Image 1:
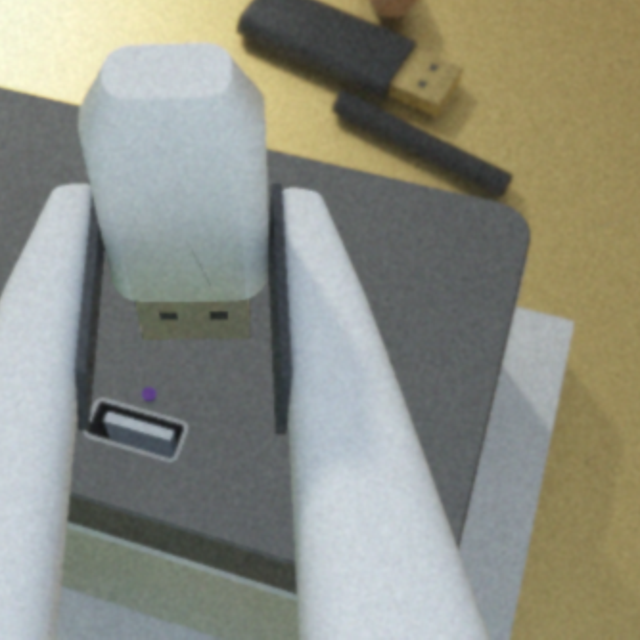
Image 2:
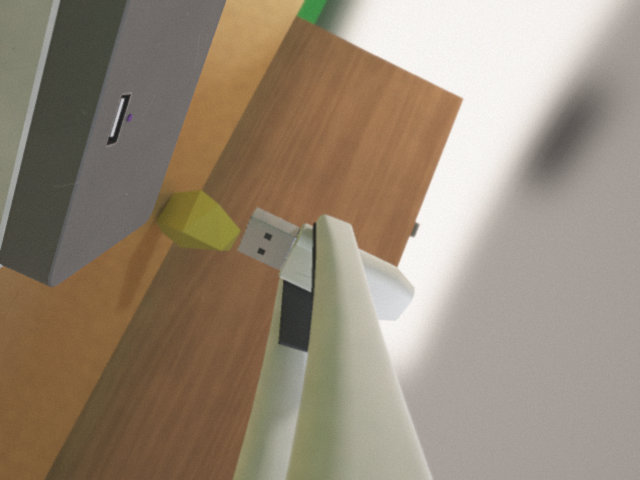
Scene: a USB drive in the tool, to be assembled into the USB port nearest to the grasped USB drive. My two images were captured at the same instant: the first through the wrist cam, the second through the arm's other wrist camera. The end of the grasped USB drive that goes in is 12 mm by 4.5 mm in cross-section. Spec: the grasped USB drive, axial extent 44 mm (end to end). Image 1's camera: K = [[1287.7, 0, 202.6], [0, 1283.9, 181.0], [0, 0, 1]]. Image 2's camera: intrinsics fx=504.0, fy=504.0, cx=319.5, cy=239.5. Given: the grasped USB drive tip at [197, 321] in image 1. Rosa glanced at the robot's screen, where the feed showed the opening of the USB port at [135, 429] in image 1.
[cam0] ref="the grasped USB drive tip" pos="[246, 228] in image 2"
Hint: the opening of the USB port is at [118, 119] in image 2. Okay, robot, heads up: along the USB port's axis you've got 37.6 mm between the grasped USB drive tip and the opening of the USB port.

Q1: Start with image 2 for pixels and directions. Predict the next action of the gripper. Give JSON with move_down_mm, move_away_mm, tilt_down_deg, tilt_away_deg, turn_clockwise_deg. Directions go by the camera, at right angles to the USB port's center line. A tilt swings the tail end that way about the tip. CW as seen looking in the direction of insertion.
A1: {"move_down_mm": -10.8, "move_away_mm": -4.1, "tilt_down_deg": -1, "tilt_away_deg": -1, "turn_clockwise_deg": 18}
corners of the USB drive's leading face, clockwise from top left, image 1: [143, 304], [251, 303], [252, 339], [141, 340]
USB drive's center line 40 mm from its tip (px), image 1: [170, 100]
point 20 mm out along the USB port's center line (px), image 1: [118, 365]
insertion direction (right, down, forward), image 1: [0.07, 0.55, 0.83]
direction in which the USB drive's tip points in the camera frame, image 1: [0.05, 0.56, 0.83]
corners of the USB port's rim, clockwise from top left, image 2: [121, 95], [131, 93], [116, 142], [105, 145]
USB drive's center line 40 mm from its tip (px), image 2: [390, 297]
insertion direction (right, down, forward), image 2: [-0.90, -0.42, -0.05]
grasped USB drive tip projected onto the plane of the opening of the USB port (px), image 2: [105, 163]
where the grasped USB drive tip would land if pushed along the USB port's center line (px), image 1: [216, 451]
